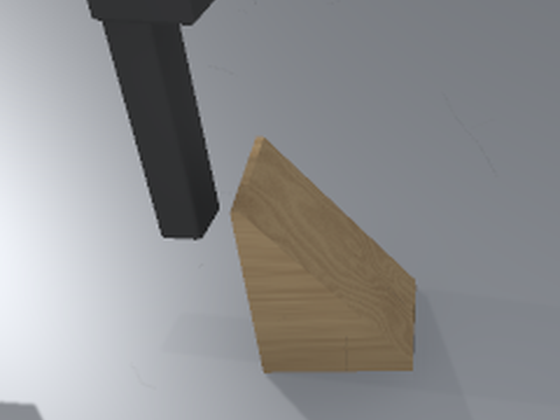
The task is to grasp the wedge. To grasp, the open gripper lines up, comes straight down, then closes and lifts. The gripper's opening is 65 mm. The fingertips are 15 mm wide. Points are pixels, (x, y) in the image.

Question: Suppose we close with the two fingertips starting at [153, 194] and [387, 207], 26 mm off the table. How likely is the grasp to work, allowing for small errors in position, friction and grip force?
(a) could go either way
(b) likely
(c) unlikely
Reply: a
